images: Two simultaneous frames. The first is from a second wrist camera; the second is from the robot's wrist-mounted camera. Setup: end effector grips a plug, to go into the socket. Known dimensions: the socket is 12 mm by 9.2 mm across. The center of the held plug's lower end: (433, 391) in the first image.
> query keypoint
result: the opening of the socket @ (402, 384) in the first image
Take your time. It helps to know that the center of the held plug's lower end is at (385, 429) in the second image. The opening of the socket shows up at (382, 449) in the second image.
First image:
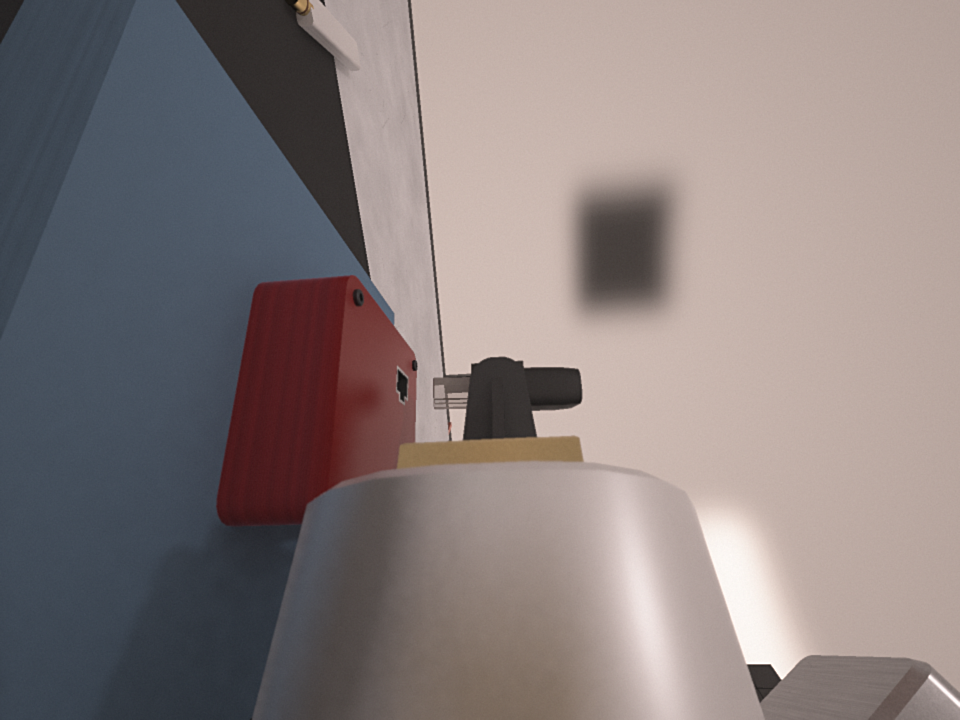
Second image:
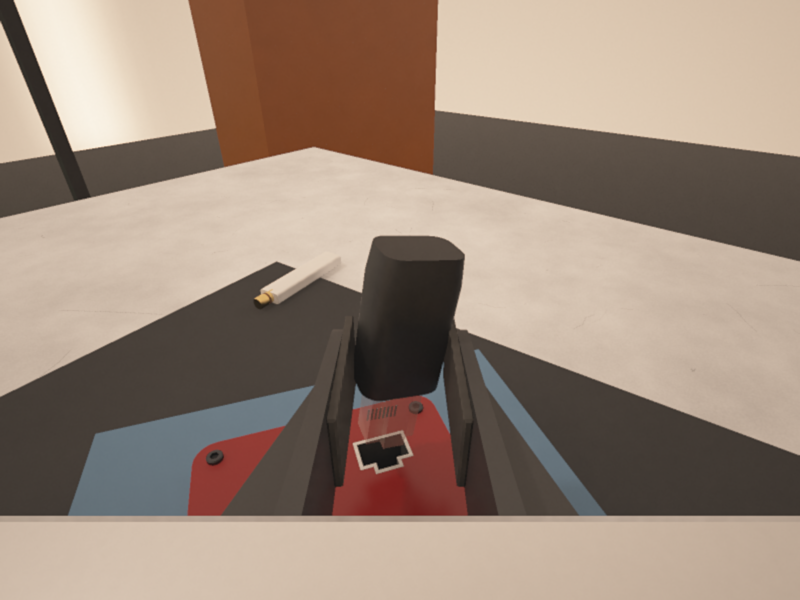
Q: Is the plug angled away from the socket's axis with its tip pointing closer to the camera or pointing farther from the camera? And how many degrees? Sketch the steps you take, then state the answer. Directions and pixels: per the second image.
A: Tip at (385, 429)
30 mm back along its center line: (404, 322)
If it were straight, that would be at (381, 326)
The difference has a component of 4.1 px farther from the camera
At about 2.84 px/mm, that's 4.1 / 2.84 = 1.4 mm
Its rear end leans asin(1.4 / 30) = 3° that way, so its tip points closer to the camera
Answer: closer, 3°
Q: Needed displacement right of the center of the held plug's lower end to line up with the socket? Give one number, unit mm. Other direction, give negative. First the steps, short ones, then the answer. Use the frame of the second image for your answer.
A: Tip at (385, 429), socket at (382, 449)
Gap along the axis ≈ 10.5 mm
Pushed straight in, it lands at (386, 458)
Its miss has a component of 3.3 px right
Scale that way ≈ 3.96 px/mm
Offset = 3.3 / 3.96 = 0.8 mm
Answer: -0.8
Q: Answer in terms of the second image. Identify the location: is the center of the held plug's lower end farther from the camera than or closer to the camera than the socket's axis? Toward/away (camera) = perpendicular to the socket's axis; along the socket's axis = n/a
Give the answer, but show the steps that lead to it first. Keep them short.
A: The second image: tip at (385, 429), socket at (382, 449)
The first image: tip at (433, 391), socket at (402, 384)
Let g be the gap along the axis, d the offset away from the second image's camera, and s the offset to the right in the second image
s ≈ 0.8 mm
In the second image it looks 4.4 mm out along the axis: 0.64 g + 0.77 d = 4.4
In the first image it looks 9.9 mm out along the axis: 0.96 g + 0.14 d + 0.24 s = 9.9
Solving: g = 10.6 mm, d = -3.1 mm
Answer: closer
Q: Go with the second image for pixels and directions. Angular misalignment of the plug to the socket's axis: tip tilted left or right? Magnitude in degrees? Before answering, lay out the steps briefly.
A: Tip at (385, 429)
30 mm back along its center line: (404, 322)
If it were straight, that would be at (381, 326)
The difference has a component of 23.9 px right
At about 4.92 px/mm, that's 23.9 / 4.92 = 4.9 mm
Its rear end leans asin(4.9 / 30) = 9° that way, so its tip points left
Answer: left, 9°
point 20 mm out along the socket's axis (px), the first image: (462, 380)
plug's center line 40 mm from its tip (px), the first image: (553, 389)
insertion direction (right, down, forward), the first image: [-1.00, 0.06, 0.08]
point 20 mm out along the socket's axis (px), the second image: (380, 391)
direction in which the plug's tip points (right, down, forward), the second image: [-0.15, 0.87, 0.47]
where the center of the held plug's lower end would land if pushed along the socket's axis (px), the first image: (402, 393)
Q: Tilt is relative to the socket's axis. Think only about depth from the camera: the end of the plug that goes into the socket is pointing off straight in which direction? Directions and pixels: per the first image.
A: Toward the camera
